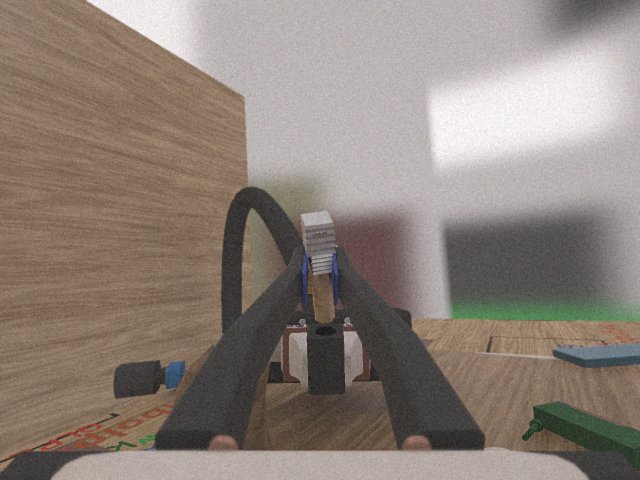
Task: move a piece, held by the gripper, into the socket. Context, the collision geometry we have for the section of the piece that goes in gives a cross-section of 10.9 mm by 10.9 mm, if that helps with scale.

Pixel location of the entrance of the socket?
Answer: (325, 330)
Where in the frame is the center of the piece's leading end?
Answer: (324, 317)
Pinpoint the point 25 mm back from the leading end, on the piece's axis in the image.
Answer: (321, 280)
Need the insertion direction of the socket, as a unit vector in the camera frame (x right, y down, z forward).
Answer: [0.03, 0.99, 0.16]
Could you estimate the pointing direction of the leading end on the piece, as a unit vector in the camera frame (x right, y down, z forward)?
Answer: [0.07, 0.89, 0.45]
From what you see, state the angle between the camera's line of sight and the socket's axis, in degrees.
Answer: 66
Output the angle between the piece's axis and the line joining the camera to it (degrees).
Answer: 51
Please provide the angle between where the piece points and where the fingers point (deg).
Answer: 80
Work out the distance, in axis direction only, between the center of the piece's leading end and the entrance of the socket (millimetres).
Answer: 6.3
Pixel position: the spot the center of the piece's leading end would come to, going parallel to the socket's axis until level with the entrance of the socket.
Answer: (325, 327)
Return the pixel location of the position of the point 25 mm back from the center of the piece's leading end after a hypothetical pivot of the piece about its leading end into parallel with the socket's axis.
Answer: (323, 274)
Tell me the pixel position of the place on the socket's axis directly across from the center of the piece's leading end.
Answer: (324, 320)
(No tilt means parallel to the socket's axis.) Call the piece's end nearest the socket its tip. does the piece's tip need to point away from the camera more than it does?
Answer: no
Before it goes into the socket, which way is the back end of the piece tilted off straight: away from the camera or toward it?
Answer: The back end is tilted 17° toward the camera.
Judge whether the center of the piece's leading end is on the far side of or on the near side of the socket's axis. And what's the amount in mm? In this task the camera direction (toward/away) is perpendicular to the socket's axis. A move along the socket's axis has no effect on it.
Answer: 4.6 mm to the far side
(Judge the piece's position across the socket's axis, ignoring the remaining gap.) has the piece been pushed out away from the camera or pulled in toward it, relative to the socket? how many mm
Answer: pushed out away from the camera, 4.6 mm
